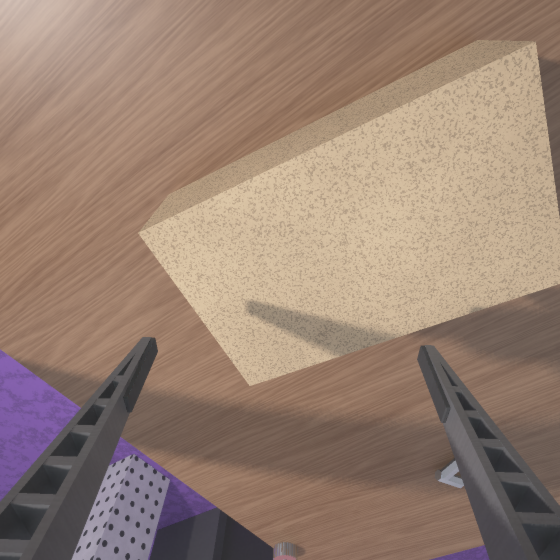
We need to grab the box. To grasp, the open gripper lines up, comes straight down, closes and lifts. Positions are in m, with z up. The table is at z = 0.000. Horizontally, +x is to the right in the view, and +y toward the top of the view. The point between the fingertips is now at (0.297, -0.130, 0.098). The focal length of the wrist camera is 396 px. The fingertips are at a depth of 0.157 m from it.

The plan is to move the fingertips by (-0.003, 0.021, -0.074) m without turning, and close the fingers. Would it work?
No

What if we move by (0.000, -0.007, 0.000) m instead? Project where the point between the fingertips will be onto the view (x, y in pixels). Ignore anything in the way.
(286, 360)

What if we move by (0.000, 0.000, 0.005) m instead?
(286, 357)

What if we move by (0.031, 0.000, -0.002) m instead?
(364, 345)
